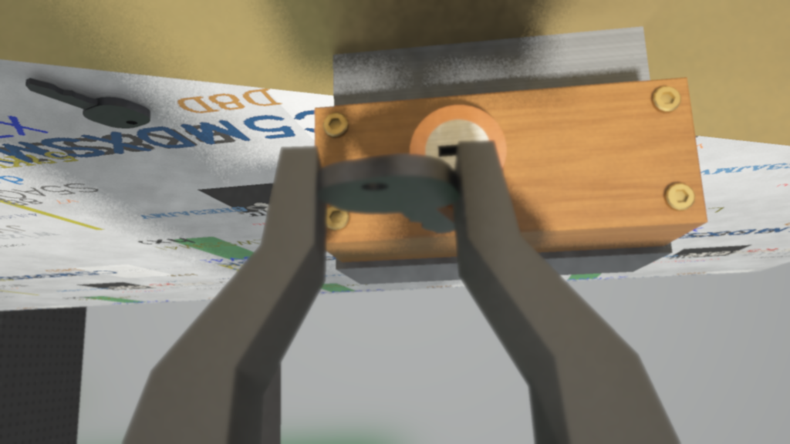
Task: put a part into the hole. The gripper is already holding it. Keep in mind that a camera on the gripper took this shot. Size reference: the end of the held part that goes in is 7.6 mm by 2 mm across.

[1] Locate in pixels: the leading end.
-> [444, 228]
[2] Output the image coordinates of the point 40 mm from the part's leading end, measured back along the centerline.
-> [367, 171]
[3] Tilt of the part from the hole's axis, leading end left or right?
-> Right
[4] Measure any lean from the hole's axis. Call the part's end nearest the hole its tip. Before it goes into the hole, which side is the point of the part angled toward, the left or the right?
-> It's angled toward the right.
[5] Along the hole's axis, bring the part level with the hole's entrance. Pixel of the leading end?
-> [445, 232]
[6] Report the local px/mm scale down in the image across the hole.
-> 4.5
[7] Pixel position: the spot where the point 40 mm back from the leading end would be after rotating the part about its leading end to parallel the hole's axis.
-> [431, 169]
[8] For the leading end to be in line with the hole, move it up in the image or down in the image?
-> Up
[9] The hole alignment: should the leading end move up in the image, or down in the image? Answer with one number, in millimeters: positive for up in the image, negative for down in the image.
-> 17.7
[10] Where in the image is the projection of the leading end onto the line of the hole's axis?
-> [457, 142]
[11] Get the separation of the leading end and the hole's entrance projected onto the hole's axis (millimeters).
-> 4.9 mm
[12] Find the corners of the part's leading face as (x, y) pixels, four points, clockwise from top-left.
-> [438, 223], [449, 222], [450, 232], [438, 233]
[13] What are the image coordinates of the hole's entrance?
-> [457, 150]
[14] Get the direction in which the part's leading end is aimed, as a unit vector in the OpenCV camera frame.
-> [0.34, 0.20, 0.92]
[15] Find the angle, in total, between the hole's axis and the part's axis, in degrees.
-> 12.8 degrees
